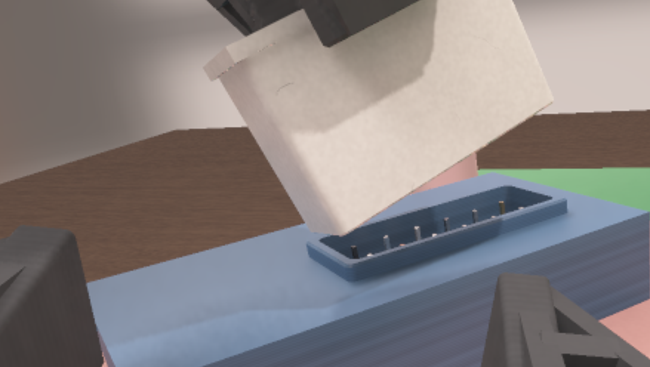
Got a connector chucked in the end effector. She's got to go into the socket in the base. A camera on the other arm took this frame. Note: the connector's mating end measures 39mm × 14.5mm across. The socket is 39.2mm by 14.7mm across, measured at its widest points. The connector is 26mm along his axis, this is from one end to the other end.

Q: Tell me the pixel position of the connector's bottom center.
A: (434, 166)

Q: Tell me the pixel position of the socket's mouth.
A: (439, 218)

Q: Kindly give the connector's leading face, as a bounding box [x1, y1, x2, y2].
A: [309, 100, 558, 237]

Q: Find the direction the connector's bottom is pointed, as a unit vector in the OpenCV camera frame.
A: [0.43, 0.82, 0.37]

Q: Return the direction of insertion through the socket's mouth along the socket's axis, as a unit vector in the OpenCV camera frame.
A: [0.11, 0.90, 0.42]

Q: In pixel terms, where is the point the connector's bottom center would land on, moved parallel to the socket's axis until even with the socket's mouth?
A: (444, 243)

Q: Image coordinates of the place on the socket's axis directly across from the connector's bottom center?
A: (429, 148)

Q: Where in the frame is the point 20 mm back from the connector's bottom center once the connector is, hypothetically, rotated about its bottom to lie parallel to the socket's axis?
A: (414, 20)

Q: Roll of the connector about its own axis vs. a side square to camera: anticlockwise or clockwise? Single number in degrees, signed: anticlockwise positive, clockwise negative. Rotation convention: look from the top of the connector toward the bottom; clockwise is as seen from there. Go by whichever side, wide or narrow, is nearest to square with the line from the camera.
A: +25

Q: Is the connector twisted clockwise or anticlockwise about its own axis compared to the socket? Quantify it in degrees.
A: 0°

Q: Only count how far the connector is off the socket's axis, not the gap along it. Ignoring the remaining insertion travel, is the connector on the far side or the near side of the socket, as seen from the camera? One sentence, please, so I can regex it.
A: It is on the near side.

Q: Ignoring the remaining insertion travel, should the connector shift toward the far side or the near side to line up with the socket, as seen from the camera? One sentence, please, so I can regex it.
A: It should shift toward the far side.

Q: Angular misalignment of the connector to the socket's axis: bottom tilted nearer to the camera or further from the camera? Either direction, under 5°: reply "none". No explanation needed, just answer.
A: none

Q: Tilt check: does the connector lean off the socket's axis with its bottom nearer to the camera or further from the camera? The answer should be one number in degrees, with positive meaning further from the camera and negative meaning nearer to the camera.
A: -2
